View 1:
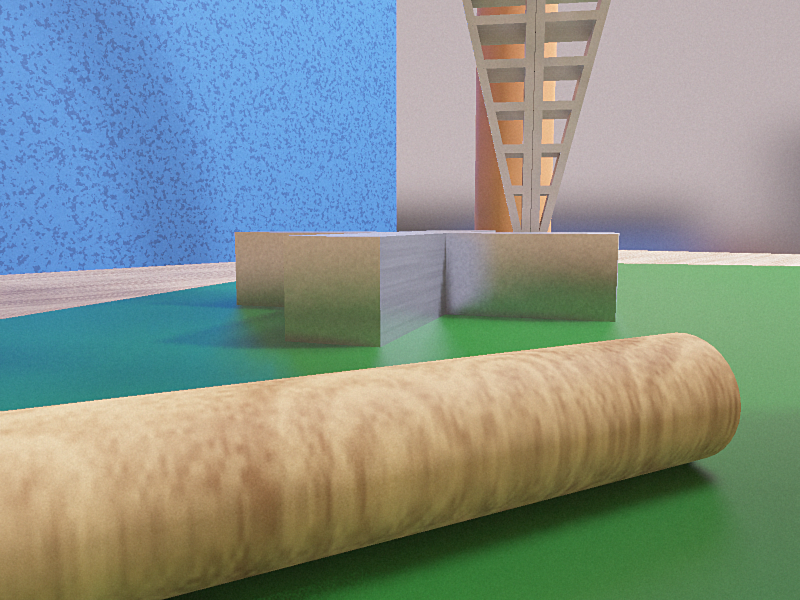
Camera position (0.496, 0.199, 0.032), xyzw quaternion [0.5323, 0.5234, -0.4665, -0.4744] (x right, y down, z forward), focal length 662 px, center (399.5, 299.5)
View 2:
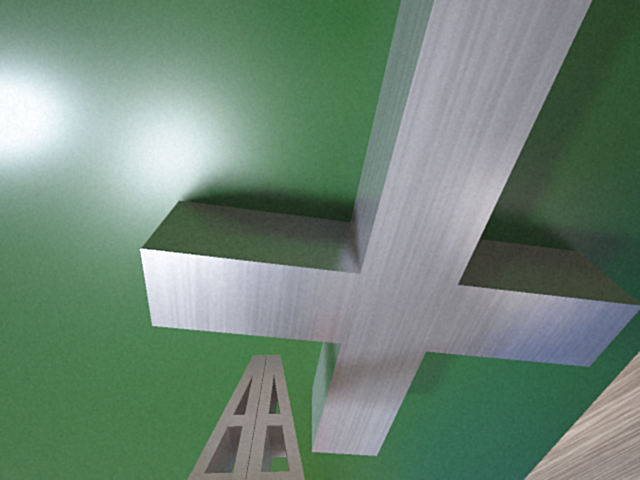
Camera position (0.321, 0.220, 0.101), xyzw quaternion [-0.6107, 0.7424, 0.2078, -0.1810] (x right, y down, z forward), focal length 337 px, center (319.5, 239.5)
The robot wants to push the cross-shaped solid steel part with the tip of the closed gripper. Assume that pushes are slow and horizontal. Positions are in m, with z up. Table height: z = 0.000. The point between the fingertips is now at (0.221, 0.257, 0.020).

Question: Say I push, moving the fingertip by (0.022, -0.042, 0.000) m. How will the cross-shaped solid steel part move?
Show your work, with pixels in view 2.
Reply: The push goes from (268, 367) to (375, 306).
In view 2, it goes mostly right.
The center of mass is at (387, 284). Projected to the push's height, it's at (390, 297).
The push's line passes through the center of mass.
Pushing right, through the center of mass, slides it with almost no turn.
Answer: It slides along with almost no turn.
